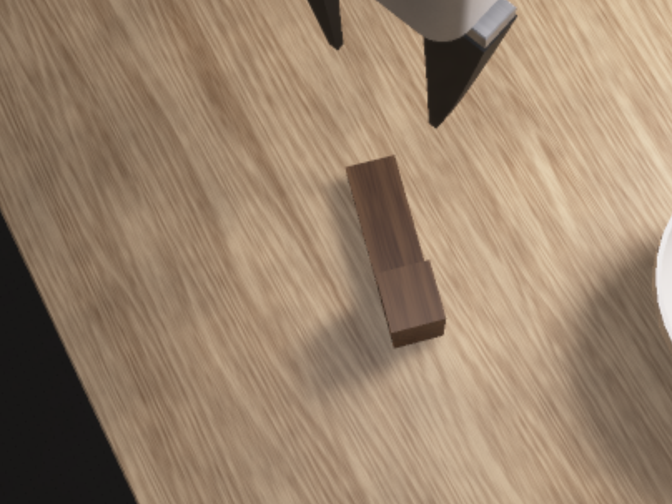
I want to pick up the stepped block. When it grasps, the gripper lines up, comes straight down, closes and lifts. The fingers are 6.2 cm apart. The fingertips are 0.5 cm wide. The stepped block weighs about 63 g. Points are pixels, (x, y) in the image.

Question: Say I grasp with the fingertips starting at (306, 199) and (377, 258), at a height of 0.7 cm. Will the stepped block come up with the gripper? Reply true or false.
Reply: false
